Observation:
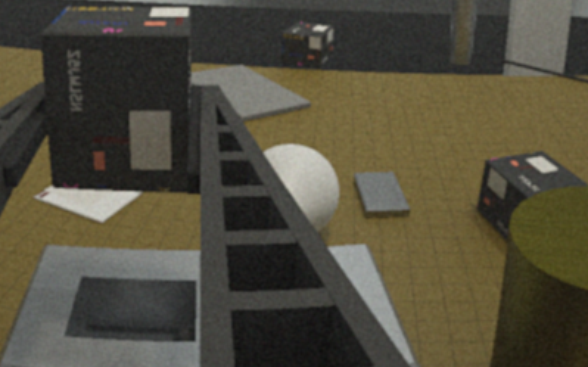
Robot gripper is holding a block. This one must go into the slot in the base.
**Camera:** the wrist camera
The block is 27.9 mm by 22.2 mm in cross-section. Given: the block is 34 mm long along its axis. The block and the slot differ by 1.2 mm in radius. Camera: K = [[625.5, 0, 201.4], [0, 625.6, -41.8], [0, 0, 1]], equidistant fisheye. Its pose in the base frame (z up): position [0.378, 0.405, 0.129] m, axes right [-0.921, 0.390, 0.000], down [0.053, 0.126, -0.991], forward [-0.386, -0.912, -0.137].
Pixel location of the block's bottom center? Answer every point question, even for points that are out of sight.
(126, 168)
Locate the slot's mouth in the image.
(134, 308)
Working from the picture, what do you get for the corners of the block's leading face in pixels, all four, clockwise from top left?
(74, 146), (188, 148), (186, 192), (55, 188)
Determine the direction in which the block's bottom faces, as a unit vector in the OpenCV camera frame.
[0.00, 0.99, 0.14]
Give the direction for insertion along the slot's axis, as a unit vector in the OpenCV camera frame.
[0.00, 0.99, 0.14]
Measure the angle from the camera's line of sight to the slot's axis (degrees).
50 degrees
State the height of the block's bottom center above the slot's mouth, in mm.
39.9 mm
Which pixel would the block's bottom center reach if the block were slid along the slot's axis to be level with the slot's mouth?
(134, 308)
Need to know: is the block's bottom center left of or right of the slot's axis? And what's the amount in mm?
right, 0.1 mm
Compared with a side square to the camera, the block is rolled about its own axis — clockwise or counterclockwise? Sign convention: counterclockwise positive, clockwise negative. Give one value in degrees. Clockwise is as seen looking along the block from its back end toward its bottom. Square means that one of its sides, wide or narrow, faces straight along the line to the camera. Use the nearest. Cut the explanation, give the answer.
-8
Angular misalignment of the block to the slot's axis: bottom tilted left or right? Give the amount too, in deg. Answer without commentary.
0 degrees
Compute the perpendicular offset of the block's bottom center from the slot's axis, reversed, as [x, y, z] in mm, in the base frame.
[0.1, -0.1, 0.0]
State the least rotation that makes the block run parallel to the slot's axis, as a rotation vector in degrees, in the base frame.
[0, 0, 0]
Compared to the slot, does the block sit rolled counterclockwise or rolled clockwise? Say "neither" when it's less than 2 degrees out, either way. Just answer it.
neither
